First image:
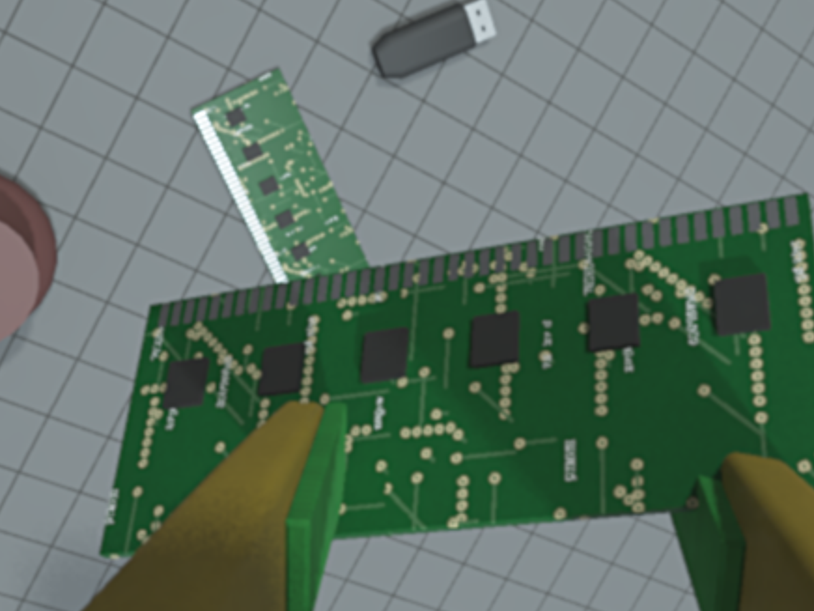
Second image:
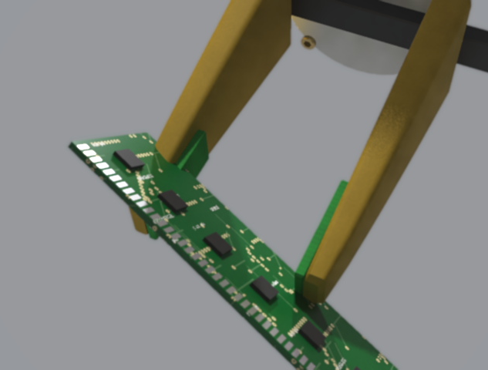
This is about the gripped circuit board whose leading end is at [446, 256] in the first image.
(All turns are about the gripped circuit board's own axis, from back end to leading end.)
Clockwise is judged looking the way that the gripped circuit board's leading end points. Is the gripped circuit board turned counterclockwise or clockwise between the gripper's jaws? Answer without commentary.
counterclockwise

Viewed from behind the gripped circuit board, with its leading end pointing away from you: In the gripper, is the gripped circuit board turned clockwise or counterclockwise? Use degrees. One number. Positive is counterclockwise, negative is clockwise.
22.9

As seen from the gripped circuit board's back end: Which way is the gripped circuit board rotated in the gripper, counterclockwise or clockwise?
counterclockwise
